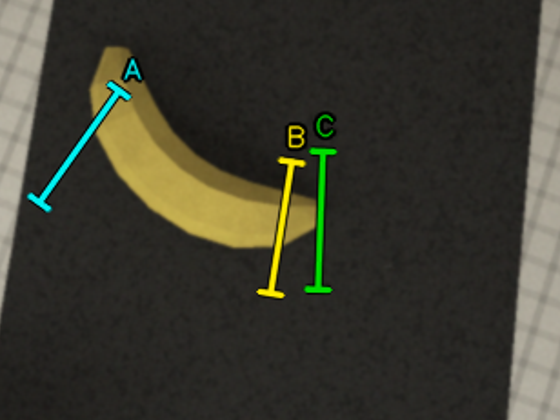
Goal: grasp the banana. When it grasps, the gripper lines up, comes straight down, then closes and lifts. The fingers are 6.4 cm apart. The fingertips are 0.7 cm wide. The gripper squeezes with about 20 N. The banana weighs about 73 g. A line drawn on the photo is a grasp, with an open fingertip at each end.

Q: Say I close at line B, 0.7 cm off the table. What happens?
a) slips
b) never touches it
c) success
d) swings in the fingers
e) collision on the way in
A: c
